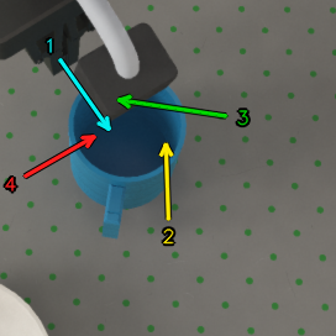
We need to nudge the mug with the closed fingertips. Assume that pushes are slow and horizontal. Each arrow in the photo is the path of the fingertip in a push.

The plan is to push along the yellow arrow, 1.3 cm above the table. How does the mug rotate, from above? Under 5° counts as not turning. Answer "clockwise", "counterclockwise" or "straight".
counterclockwise
